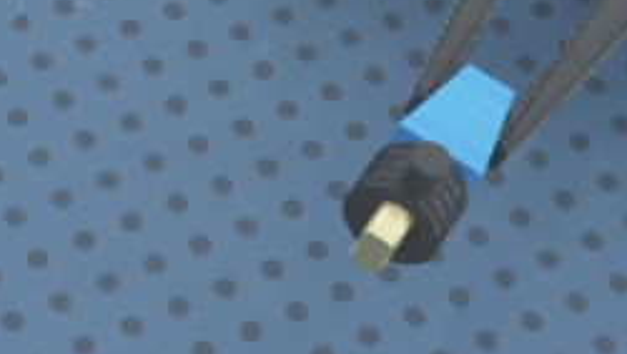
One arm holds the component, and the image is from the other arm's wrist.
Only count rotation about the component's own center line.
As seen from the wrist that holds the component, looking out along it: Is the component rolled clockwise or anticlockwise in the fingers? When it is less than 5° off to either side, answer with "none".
none
